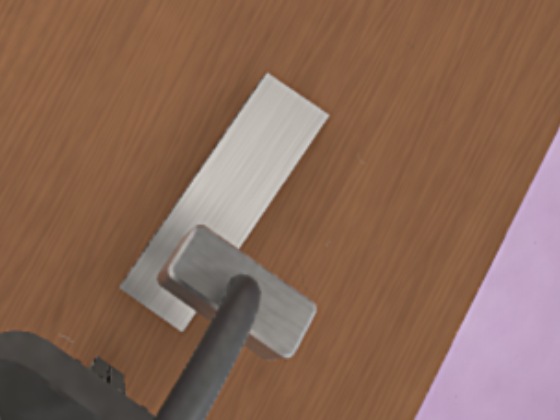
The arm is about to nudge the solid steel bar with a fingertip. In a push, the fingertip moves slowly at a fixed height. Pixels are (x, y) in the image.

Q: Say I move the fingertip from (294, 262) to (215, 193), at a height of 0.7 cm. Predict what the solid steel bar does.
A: It slides along with almost no turn.
